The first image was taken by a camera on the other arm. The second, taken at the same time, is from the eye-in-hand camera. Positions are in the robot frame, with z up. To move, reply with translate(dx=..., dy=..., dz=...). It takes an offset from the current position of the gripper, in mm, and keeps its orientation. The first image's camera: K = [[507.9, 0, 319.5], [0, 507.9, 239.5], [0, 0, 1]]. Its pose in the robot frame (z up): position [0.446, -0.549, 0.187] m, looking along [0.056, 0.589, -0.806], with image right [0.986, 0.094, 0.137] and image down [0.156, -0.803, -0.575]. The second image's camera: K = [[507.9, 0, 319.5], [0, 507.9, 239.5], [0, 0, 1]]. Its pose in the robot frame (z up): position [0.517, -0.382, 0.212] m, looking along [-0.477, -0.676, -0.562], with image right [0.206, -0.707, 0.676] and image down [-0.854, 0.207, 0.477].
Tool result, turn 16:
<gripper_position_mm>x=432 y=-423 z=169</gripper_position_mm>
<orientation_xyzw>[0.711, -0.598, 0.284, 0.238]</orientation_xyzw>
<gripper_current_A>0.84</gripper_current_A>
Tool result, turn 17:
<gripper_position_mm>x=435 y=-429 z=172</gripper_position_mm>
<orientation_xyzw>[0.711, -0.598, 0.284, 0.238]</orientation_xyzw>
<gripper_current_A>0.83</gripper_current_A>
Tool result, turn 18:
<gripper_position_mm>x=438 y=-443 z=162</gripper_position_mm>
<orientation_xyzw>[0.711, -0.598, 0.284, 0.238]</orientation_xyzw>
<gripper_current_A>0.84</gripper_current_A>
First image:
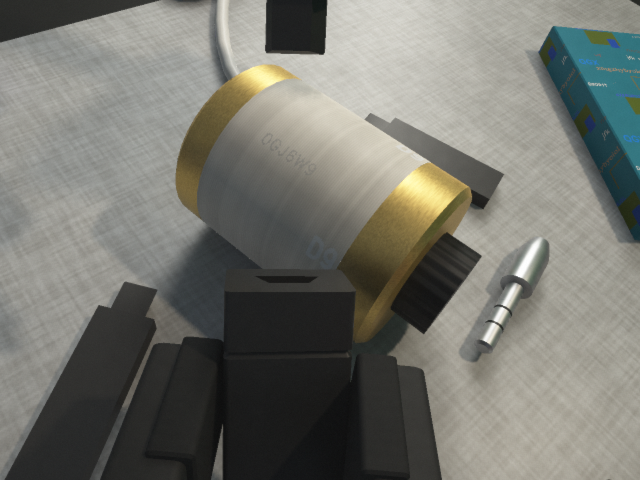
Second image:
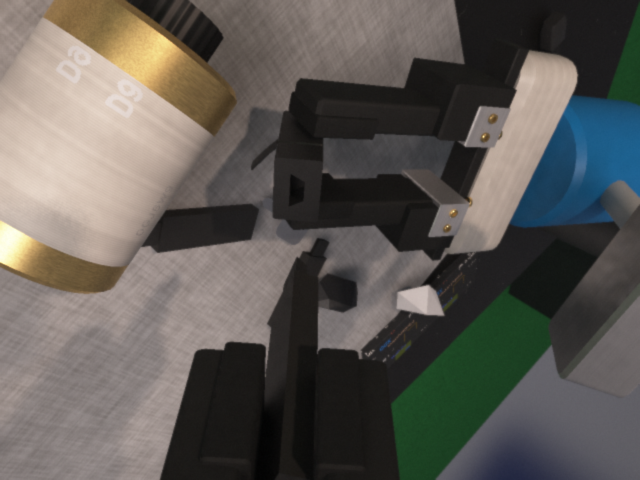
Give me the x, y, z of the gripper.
x=438 y=-443 z=162

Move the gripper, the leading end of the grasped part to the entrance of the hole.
translate(dx=6, dy=-27, dz=-32)
